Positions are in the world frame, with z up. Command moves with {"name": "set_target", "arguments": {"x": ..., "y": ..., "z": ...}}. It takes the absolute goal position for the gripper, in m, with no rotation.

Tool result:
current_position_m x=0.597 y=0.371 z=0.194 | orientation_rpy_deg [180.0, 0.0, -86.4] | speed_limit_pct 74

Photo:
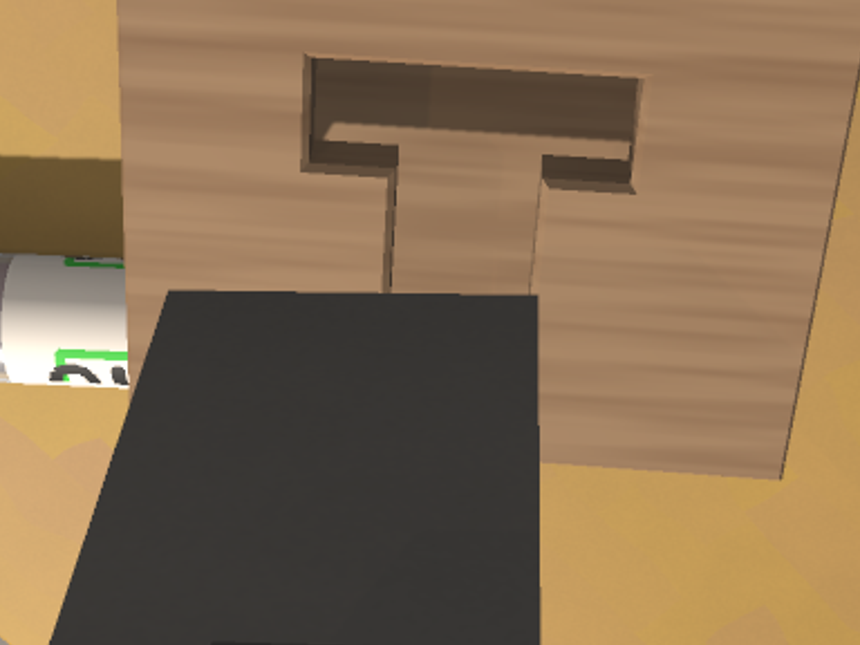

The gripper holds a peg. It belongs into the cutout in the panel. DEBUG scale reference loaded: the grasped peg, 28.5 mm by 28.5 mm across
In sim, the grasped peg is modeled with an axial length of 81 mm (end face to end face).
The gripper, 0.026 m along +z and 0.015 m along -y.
{"name": "set_target", "arguments": {"x": 0.597, "y": 0.356, "z": 0.220}}
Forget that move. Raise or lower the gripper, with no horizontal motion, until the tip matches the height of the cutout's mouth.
{"name": "set_target", "arguments": {"x": 0.597, "y": 0.371, "z": 0.157}}
